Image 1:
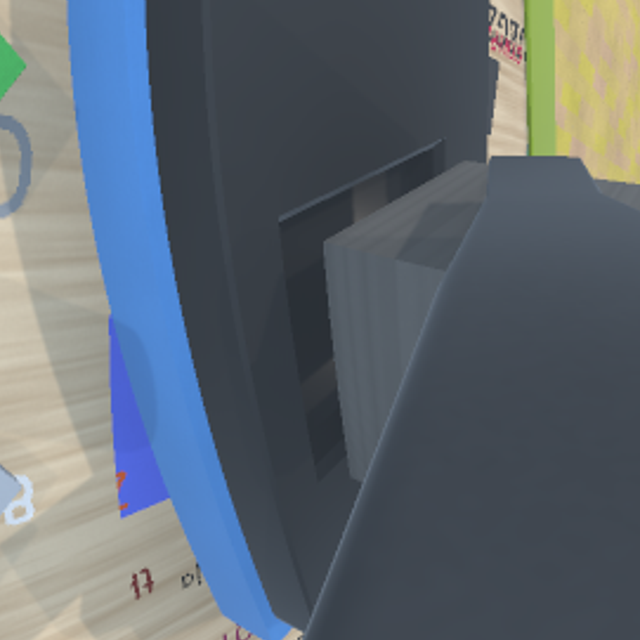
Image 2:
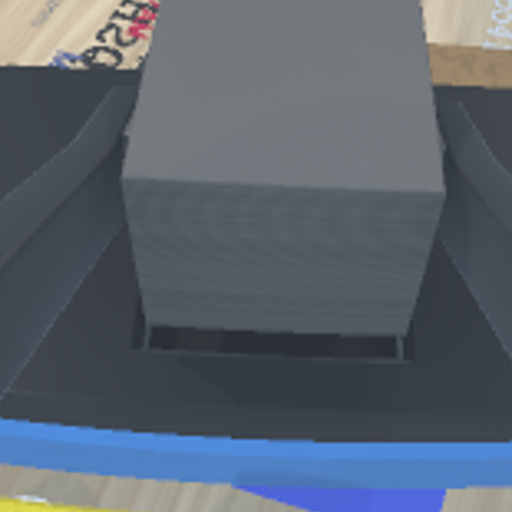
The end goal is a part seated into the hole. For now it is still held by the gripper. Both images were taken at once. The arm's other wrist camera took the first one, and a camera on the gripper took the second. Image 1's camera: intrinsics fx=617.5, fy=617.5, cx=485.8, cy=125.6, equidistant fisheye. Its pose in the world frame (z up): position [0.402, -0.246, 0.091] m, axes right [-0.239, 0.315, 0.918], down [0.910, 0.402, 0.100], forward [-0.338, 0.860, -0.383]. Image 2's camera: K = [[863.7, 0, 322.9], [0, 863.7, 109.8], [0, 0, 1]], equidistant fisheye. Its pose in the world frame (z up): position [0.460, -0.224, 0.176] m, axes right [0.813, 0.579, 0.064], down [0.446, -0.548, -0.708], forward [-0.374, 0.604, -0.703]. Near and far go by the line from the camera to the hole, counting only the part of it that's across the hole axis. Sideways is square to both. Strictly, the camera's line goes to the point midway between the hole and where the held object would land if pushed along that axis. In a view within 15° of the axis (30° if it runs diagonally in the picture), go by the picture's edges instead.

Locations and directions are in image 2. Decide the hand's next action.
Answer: It's lined up and straight, so guide it straight in.
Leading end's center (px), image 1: (408, 311)
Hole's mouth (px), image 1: (383, 301)
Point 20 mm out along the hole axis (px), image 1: (476, 324)
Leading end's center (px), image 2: (280, 229)
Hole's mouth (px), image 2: (277, 244)
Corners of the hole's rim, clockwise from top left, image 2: (170, 149), (391, 159), (404, 354), (141, 342)
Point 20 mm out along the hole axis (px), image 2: (279, 182)
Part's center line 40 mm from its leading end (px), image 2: (287, 86)
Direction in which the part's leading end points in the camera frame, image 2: [-0.07, 0.70, 0.71]
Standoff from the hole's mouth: 6.0 mm
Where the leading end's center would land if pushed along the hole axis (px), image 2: (279, 246)
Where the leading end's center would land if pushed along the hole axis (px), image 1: (382, 304)
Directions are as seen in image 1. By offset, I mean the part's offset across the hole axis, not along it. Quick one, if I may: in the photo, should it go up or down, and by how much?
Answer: Up, 0.7 mm
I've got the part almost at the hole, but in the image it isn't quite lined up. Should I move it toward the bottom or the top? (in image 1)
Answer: top
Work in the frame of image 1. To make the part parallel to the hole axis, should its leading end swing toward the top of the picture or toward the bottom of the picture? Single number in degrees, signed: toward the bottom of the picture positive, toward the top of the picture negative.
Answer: 0
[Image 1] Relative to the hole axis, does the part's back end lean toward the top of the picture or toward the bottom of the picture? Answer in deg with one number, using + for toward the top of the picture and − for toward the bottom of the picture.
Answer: 0
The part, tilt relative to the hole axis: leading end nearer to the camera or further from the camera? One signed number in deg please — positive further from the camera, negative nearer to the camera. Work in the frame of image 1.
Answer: 0
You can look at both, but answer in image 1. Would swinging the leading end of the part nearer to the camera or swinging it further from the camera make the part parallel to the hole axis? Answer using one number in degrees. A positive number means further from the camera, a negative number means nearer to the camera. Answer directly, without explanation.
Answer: 0
